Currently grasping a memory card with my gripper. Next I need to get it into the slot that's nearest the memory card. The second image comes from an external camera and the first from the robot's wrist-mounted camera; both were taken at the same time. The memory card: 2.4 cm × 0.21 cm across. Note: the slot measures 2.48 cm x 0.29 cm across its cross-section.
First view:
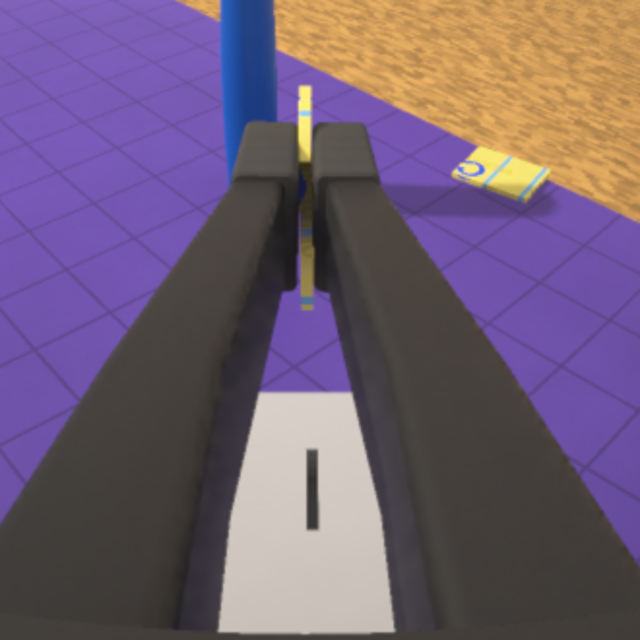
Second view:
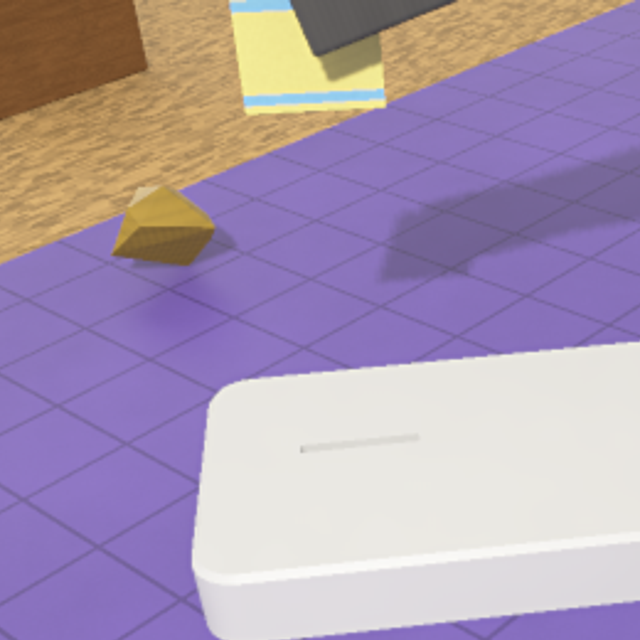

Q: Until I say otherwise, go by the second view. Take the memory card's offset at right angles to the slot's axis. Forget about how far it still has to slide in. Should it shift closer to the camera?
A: No

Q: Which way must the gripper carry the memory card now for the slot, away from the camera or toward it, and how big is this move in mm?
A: Away from the camera, 0.9 mm.

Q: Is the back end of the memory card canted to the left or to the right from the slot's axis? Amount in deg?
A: Right, 2°
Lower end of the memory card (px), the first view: [307, 266]
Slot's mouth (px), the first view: [312, 488]
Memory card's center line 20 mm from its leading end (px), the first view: [305, 179]
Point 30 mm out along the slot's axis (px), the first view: [312, 405]
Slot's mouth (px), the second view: [359, 443]
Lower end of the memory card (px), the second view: [316, 109]
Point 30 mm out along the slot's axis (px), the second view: [341, 312]
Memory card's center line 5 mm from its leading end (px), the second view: [312, 80]
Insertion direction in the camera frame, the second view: [0.04, 0.77, 0.64]
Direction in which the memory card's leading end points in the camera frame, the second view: [0.01, 0.76, 0.64]
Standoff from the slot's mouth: 69.4 mm
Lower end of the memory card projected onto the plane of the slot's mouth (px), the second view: [362, 445]
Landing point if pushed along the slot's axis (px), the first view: [308, 489]
